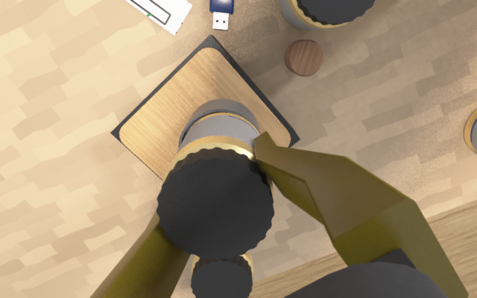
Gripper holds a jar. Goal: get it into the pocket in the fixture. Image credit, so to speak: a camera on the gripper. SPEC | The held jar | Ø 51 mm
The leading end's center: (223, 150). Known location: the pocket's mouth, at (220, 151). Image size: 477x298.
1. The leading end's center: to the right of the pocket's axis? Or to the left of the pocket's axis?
right
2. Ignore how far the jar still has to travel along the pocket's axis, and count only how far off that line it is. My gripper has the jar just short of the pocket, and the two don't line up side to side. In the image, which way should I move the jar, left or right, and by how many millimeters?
Left, 1.8 mm
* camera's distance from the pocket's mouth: 19.1 cm
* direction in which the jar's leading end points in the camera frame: [0.00, -0.35, 0.94]
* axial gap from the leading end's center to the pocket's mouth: 2.8 mm
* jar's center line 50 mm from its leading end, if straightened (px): (219, 186)
